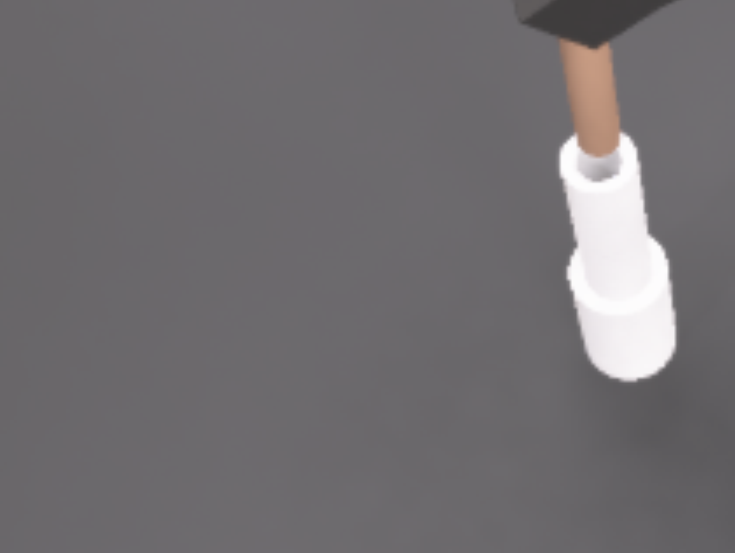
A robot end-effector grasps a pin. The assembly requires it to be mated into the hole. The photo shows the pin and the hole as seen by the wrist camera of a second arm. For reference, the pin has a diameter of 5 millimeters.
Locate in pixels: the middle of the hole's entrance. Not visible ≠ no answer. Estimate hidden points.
[598, 159]
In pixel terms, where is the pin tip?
[598, 137]
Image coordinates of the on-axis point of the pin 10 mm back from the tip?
[591, 87]
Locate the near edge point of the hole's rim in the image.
[602, 179]
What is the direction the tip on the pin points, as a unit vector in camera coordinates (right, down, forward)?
[-0.03, 0.40, 0.91]
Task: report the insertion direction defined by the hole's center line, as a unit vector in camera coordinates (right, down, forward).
[-0.02, 0.41, 0.91]
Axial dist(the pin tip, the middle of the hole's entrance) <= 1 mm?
No
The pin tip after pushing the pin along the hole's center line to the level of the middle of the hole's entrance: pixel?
[604, 173]
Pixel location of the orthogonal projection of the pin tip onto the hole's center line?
[592, 124]
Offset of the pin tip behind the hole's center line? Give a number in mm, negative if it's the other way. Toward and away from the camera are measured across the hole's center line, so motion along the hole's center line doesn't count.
-1.9
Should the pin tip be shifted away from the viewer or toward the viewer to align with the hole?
Away
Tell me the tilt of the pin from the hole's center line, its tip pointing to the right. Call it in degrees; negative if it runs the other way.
-0.6
